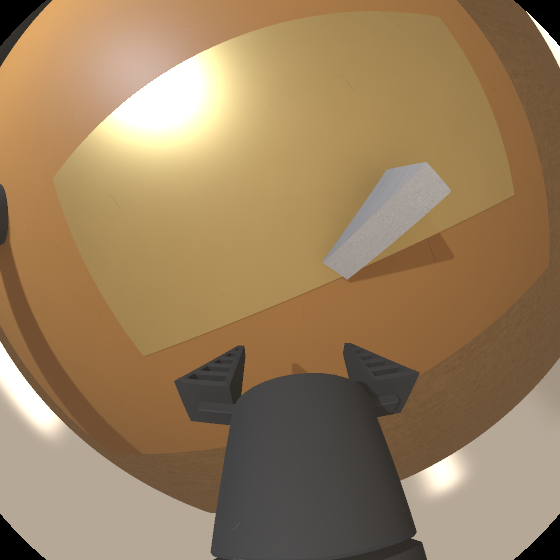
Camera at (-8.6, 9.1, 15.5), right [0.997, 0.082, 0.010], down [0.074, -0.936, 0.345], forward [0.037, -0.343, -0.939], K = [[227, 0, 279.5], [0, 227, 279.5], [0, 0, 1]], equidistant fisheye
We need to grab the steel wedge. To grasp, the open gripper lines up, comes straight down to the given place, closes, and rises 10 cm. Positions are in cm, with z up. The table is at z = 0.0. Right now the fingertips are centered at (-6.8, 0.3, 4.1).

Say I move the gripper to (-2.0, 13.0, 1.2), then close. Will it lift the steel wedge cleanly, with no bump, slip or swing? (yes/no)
no

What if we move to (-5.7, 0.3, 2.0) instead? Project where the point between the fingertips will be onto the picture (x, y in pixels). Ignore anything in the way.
(308, 333)

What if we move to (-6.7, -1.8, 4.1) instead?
(293, 375)

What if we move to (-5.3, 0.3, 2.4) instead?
(315, 336)
